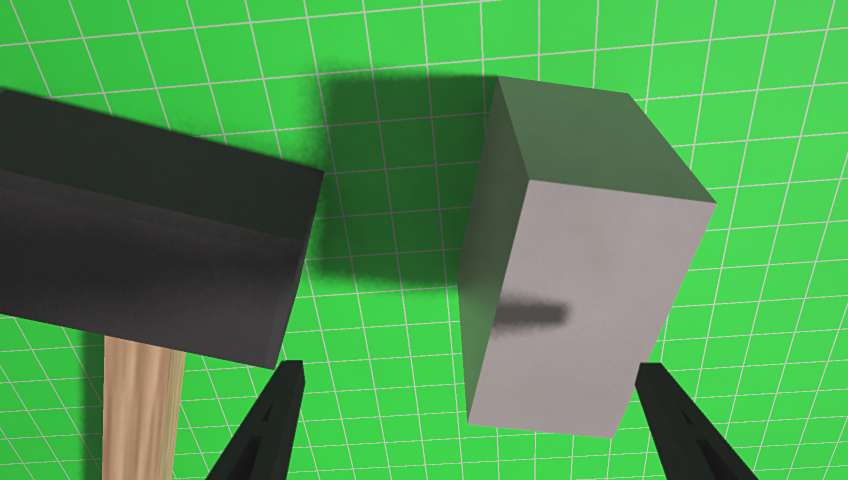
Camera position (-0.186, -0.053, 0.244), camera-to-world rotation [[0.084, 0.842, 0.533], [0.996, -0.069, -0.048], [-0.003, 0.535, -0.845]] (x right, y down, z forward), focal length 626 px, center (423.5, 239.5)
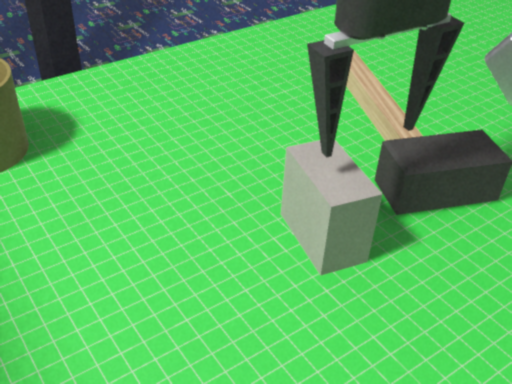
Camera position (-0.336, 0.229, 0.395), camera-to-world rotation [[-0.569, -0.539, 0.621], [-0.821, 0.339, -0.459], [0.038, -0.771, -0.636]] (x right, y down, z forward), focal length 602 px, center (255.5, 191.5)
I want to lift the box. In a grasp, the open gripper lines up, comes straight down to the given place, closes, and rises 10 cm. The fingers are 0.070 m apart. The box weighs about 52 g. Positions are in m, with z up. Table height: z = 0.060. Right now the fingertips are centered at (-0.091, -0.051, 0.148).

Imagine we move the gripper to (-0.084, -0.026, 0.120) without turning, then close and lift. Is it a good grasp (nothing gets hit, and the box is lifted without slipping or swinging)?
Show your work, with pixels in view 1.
Open fingertips: (428, 306) and (706, 308)
Their height above the table: 0.060 m
Way in: clear.
The fingers overlap it by 0.009 m from their tips.
Width at the pads: 0.041 m
Once gripped, the pads press on it about 5° from head-on.
Weight: about 52 g
Center of mass: (552, 248), 0.001 m horizontally from the middle of where it's gripped
The pads can hold that.
Answer: Yes.
